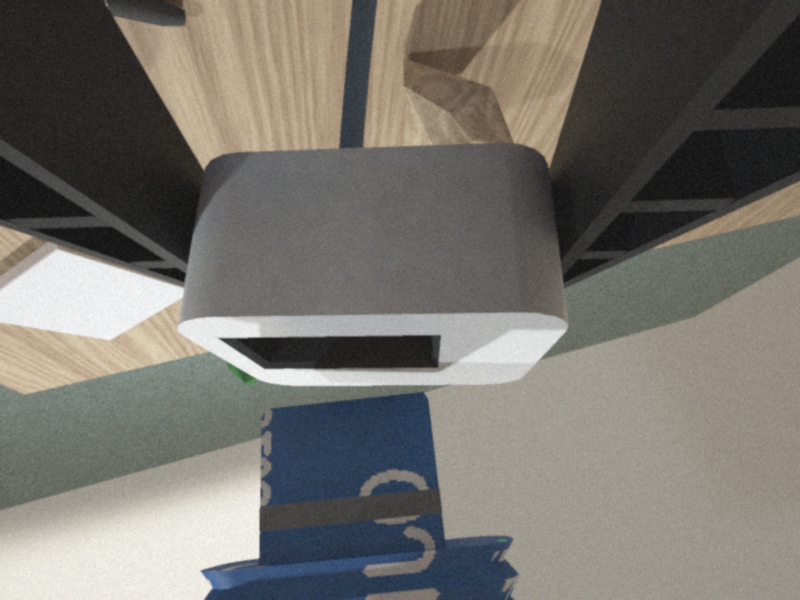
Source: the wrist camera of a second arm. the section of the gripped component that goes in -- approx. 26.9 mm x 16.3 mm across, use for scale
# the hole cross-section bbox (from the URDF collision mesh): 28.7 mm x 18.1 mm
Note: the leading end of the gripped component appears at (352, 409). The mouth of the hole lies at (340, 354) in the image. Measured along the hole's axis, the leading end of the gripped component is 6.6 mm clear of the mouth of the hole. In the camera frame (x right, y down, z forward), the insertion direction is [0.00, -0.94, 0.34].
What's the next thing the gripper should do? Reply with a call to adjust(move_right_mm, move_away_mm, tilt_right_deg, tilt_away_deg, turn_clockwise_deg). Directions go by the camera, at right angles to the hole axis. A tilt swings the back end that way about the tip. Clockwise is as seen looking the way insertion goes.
adjust(-2.4, -12.8, -5, 4, 0)

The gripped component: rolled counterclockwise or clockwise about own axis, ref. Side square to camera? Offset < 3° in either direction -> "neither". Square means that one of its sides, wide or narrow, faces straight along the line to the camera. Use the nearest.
counterclockwise
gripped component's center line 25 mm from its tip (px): (361, 569)
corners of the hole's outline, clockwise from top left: (226, 339), (433, 336), (432, 366), (268, 368)
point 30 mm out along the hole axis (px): (329, 573)
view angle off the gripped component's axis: 79°
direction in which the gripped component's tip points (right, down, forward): [-0.09, -0.92, 0.39]
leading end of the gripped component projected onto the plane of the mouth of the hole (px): (353, 372)
